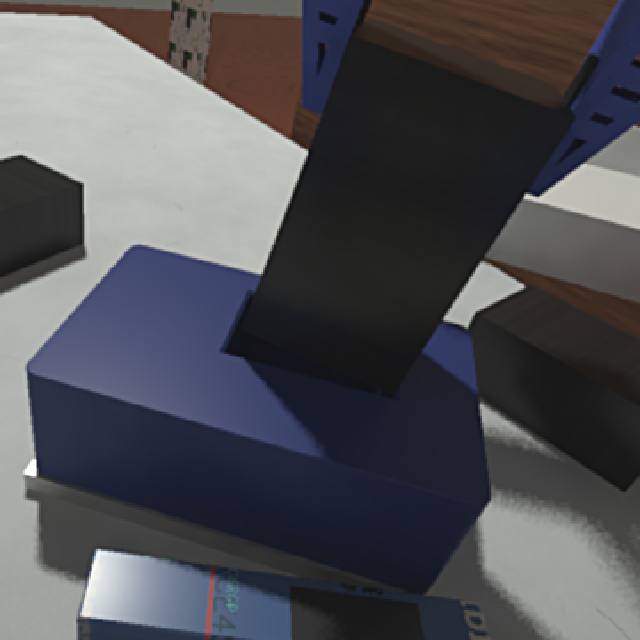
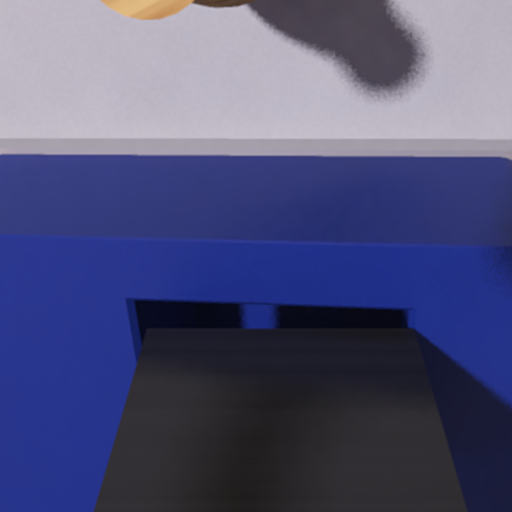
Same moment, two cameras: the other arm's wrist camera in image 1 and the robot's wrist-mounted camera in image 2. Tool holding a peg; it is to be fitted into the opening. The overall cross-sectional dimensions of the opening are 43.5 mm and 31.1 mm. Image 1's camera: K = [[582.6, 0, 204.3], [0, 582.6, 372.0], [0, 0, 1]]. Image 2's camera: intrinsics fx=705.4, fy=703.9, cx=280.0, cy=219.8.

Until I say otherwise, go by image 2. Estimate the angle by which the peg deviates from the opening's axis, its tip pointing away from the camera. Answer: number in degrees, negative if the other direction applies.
2

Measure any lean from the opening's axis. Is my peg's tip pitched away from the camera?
Yes.

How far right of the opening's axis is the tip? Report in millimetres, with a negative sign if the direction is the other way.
1.8

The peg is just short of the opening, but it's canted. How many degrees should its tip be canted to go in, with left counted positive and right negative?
-8°

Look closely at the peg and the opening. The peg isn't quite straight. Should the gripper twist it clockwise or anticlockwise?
anticlockwise

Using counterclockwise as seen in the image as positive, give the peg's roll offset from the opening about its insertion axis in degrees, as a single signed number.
-3
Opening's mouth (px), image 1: [316, 339]
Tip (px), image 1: [325, 332]
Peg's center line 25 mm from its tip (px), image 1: [366, 251]
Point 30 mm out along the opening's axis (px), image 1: [346, 237]
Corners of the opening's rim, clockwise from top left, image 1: [250, 291], [398, 329], [395, 397], [223, 350]
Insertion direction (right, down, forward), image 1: [-0.12, 0.76, 0.63]
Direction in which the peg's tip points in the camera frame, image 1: [-0.25, 0.72, 0.65]
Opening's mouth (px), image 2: [271, 387]
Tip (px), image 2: [280, 401]
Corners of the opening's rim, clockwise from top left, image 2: [132, 303], [409, 313], [403, 466], [156, 449]
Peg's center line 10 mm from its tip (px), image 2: [280, 446]
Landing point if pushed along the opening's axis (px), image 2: [283, 388]
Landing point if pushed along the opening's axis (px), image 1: [322, 341]
